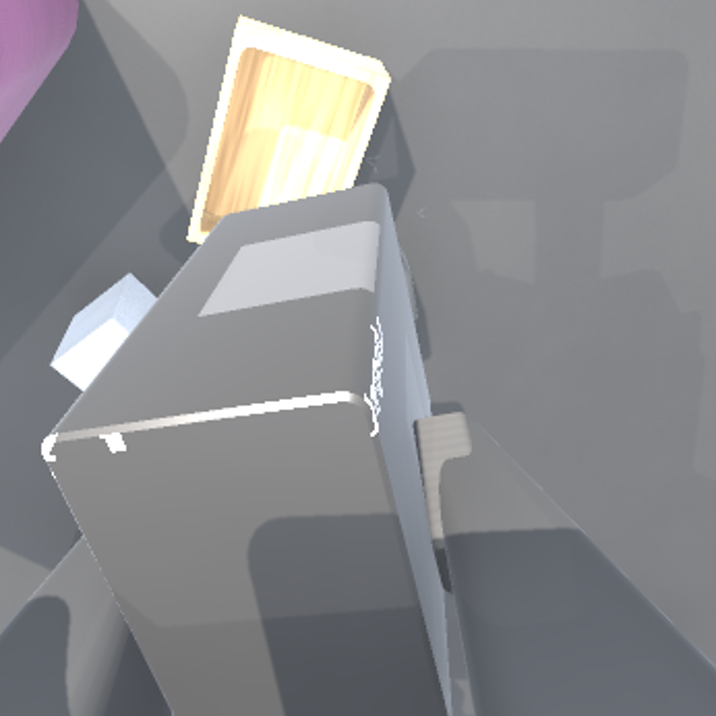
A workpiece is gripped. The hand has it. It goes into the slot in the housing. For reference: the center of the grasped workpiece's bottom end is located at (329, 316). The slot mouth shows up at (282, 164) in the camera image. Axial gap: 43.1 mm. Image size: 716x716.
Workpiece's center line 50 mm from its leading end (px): (281, 534)
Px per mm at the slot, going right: 4.7

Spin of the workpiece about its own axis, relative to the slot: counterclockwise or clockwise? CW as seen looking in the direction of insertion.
Counterclockwise

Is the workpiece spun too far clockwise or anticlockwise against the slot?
anticlockwise
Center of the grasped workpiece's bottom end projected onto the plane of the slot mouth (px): (318, 211)
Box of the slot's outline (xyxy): [197, 43, 377, 264]
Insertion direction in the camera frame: [-0.03, -0.54, 0.84]
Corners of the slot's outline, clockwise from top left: (242, 43), (377, 86), (314, 264), (197, 234)

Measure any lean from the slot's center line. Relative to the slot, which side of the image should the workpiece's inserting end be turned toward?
Left

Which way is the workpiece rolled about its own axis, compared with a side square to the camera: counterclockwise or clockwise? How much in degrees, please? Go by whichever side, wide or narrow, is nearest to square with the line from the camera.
Counterclockwise, 25 deg

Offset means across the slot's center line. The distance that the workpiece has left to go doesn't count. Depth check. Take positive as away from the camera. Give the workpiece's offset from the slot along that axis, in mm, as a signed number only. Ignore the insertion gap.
+11.2

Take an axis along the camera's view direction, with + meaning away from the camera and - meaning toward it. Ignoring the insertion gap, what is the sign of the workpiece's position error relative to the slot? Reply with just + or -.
+

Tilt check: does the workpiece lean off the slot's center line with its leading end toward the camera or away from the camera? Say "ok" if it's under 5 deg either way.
Away

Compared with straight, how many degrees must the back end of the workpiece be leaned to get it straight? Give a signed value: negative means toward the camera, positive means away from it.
+7°
